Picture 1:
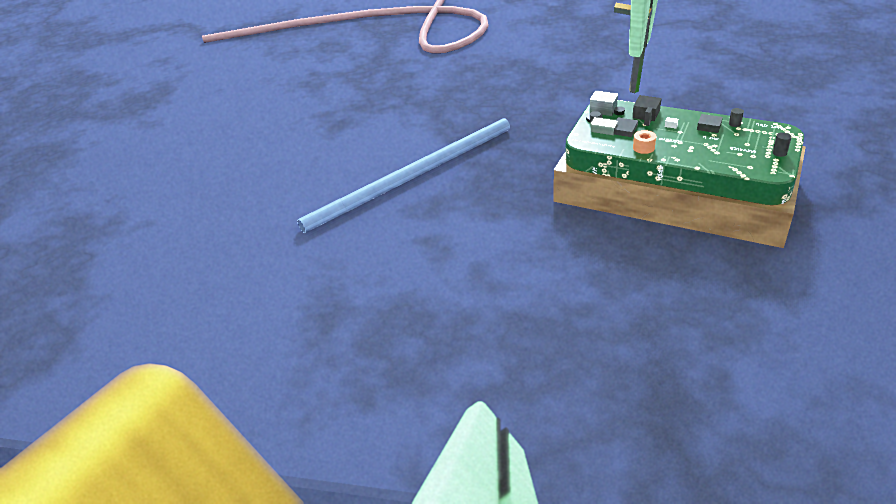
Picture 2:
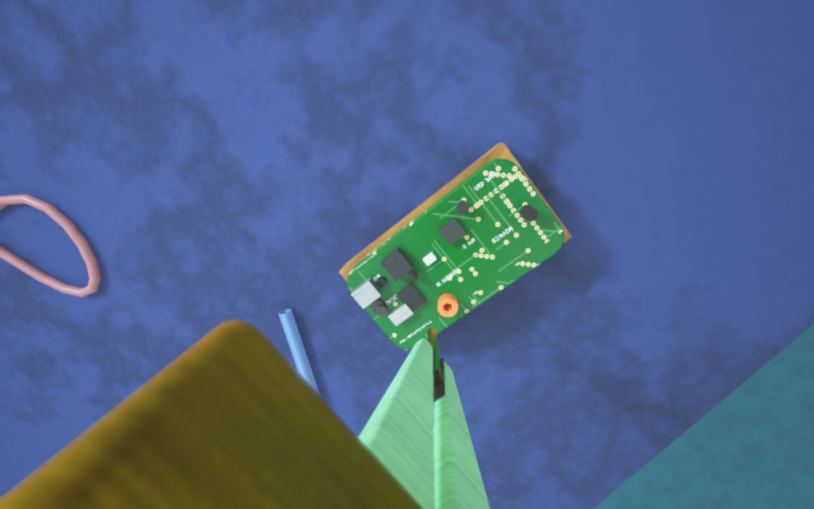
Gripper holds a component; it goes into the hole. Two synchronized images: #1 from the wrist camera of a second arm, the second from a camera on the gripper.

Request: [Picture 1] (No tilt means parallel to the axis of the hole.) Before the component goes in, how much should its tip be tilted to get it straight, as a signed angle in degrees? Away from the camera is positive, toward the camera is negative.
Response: -4°

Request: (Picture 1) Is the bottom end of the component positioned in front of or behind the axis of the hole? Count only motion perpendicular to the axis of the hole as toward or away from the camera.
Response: Behind

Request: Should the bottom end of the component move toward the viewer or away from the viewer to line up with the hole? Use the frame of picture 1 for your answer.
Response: Toward

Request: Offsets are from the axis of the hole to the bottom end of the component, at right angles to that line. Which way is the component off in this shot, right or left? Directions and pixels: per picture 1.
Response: It's off to the left.

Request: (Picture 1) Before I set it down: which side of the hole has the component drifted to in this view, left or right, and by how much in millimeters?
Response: Left, 6.2 millimeters

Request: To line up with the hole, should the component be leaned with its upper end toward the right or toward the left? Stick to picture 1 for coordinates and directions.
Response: Its upper end should be leaned toward the left.

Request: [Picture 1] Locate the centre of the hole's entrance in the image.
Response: [645, 135]

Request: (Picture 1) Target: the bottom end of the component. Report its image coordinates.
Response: [633, 91]

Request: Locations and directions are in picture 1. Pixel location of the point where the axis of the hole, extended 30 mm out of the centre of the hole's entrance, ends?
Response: [653, 65]

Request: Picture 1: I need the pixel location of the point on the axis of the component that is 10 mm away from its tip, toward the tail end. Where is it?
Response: [637, 67]

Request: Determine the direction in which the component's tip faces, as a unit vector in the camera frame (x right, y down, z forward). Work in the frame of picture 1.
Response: [0.05, 0.72, 0.69]

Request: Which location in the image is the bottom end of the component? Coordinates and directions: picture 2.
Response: [431, 331]

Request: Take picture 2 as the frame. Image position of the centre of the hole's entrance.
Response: [447, 307]

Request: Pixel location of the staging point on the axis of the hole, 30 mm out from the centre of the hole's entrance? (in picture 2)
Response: [448, 340]

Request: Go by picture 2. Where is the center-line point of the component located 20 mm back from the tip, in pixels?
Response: [434, 358]

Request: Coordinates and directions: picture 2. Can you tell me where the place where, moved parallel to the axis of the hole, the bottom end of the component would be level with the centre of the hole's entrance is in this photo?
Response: [433, 313]

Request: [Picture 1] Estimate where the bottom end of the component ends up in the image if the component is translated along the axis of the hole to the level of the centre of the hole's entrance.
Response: [629, 131]

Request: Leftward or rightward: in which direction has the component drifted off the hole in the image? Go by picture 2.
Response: Leftward

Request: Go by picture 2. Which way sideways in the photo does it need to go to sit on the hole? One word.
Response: right
